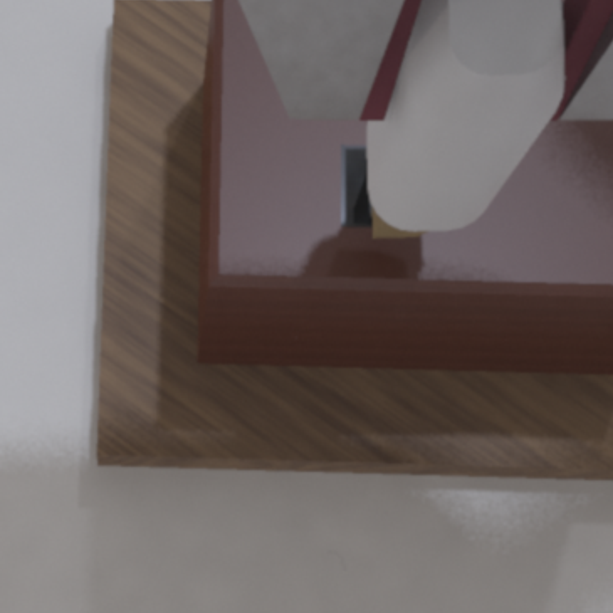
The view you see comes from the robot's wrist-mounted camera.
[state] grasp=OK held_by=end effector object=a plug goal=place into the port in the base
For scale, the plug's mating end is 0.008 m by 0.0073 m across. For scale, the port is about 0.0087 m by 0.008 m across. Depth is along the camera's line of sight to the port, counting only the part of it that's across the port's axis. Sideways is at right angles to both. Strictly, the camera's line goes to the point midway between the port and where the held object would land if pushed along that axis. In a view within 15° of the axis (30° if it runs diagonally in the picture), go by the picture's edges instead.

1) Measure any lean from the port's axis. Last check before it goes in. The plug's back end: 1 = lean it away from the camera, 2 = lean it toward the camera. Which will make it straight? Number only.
1

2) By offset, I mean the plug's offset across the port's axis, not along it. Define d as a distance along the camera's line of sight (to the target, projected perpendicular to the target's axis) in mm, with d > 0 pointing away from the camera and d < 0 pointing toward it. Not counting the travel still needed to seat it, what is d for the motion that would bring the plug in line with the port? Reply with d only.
3.4

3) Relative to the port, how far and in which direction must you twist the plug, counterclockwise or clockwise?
Twist it 2° clockwise.

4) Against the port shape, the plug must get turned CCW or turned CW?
CW

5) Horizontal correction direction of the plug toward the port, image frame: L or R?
L

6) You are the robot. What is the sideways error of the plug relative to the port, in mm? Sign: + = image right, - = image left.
+3.0 mm

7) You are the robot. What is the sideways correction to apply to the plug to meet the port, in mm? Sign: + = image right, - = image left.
-3.0 mm
